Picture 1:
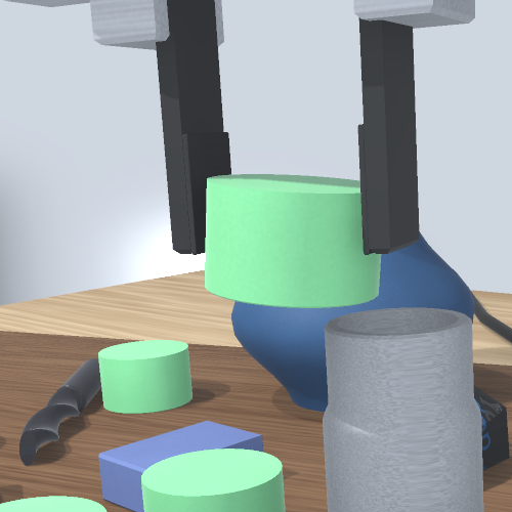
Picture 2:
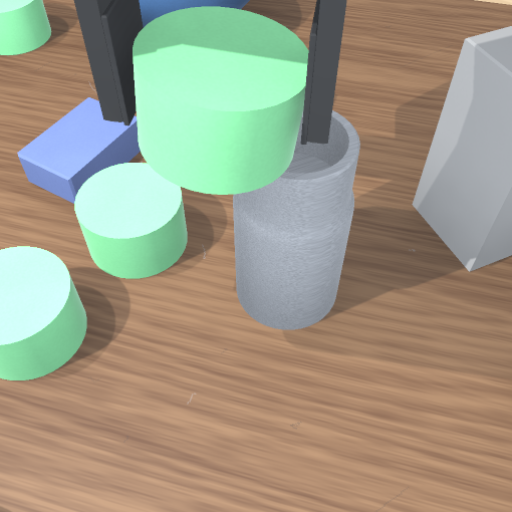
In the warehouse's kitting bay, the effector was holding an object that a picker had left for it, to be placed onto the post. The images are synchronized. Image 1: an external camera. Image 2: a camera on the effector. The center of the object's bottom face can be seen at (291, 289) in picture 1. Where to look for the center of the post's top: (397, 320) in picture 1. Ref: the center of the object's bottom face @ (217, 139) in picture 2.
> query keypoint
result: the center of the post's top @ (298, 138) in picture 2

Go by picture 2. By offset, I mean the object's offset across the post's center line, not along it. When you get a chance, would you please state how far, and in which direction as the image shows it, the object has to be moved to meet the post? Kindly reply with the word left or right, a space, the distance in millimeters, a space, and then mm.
right 19.3 mm

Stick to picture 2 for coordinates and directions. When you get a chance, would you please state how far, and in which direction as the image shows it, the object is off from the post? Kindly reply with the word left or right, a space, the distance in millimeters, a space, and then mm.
left 19.3 mm

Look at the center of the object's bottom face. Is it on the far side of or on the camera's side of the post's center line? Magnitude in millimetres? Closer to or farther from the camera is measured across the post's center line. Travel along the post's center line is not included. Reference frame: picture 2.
11.3 mm to the camera's side

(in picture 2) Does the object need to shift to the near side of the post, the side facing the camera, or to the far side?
far

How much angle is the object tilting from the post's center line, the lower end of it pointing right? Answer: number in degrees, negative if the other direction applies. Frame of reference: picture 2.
-6

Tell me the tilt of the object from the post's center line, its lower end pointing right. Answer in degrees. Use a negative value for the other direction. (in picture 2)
-6

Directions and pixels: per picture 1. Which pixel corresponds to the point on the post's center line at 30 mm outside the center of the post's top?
(391, 177)

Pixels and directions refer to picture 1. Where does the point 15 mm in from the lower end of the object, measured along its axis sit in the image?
(295, 215)

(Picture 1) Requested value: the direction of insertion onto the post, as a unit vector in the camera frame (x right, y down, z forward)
[0.06, 0.97, 0.22]

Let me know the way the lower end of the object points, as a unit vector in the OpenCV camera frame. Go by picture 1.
[-0.05, 0.97, 0.26]

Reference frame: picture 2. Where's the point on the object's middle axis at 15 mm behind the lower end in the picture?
(221, 82)

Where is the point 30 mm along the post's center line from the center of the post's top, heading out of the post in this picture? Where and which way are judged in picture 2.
(307, 24)

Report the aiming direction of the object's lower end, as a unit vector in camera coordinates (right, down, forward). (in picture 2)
[-0.11, 0.60, 0.80]

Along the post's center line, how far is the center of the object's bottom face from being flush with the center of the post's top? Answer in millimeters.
8.9 mm

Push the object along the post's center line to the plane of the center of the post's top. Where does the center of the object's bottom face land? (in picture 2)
(219, 168)

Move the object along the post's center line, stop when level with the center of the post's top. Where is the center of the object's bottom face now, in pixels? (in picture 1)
(294, 332)

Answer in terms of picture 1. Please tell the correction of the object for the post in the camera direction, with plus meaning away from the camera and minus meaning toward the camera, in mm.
+6.2 mm

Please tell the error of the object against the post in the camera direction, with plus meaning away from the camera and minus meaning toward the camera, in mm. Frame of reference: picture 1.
-6.2 mm

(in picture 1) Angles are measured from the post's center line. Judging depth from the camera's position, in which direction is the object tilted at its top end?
Toward the camera's position

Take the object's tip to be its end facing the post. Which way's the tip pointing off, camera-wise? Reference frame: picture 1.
Away from the camera.
